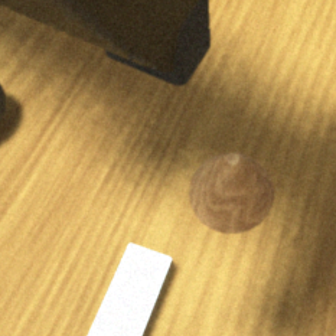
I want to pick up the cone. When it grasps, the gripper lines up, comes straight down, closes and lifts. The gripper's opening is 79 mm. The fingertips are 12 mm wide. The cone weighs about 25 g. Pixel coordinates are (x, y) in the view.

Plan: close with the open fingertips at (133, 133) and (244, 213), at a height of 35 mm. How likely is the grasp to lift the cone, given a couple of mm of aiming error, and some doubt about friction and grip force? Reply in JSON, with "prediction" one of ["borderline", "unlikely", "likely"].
{"prediction": "unlikely"}
